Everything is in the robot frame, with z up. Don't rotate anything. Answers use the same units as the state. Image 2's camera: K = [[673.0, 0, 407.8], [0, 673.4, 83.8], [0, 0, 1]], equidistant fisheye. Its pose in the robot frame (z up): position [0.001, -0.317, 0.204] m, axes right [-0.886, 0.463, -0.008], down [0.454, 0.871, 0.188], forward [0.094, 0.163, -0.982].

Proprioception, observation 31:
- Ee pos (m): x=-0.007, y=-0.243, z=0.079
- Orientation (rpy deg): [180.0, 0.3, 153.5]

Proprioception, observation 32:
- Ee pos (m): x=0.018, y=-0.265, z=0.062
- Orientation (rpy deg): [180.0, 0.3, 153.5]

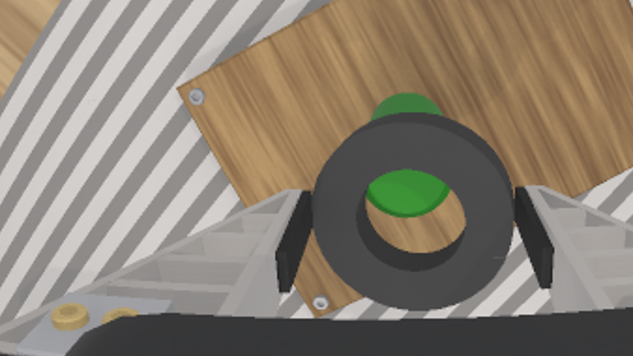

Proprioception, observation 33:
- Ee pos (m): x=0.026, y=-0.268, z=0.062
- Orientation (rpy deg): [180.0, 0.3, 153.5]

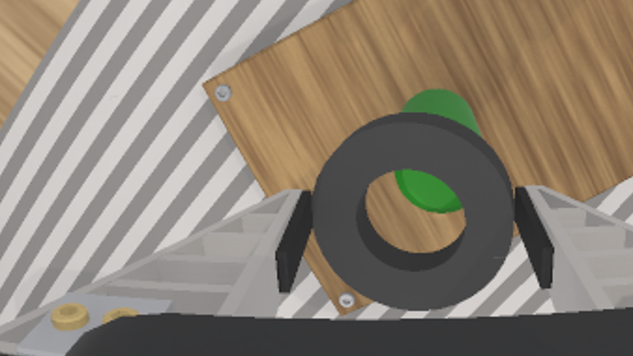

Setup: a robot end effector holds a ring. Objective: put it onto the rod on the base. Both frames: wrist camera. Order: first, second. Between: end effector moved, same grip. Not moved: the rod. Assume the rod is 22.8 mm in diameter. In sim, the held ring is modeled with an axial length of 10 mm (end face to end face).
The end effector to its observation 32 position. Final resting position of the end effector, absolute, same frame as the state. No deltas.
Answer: x=0.018, y=-0.265, z=0.062
